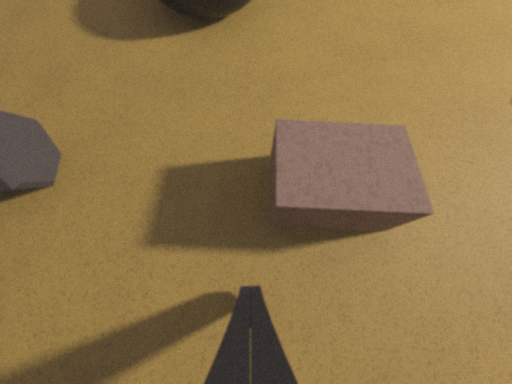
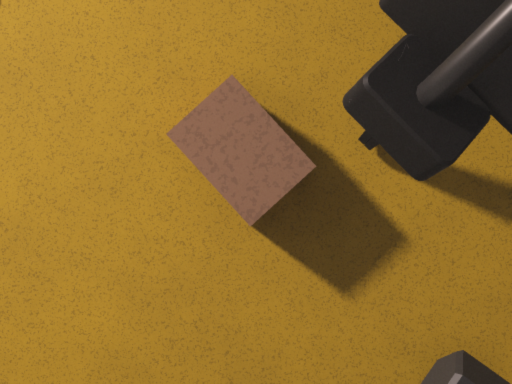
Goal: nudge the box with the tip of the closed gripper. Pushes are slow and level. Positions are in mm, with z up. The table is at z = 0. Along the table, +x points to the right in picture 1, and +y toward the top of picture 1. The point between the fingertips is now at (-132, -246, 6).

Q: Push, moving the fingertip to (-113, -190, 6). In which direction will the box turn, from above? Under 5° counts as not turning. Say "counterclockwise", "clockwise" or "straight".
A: clockwise

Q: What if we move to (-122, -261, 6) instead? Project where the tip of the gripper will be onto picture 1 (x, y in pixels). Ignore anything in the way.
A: (271, 326)
